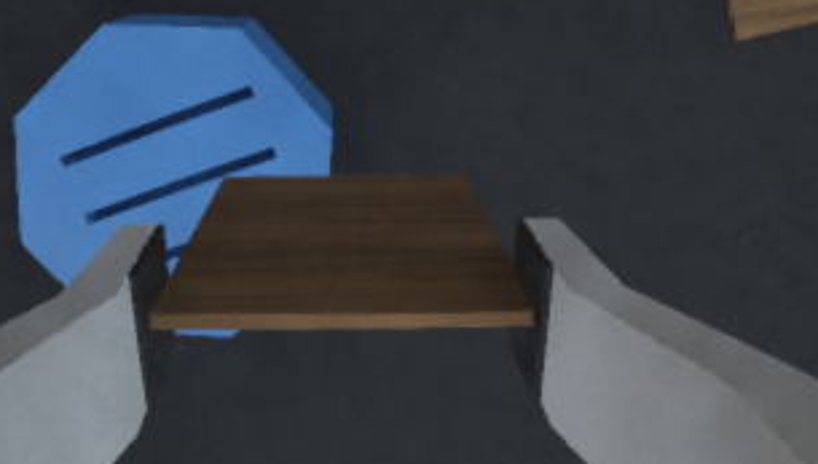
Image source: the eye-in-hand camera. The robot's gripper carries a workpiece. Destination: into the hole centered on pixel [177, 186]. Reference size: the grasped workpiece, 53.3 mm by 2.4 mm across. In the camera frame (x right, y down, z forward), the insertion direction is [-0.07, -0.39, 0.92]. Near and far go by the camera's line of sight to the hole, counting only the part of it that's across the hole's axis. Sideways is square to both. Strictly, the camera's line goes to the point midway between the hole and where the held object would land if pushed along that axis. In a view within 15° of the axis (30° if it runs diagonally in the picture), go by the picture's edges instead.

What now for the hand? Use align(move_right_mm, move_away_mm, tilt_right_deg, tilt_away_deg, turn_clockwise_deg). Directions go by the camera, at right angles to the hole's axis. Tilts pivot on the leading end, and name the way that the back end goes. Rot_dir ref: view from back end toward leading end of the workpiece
align(-37.1, 23.5, 1, 0, -18)
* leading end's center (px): (344, 180)
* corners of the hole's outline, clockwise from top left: (83, 214), (272, 146), (276, 157), (88, 224)
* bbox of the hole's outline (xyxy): [83, 146, 276, 224]
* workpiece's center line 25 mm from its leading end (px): (343, 213)
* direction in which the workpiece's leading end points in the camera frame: [-0.06, -0.37, 0.93]
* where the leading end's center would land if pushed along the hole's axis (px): (343, 150)
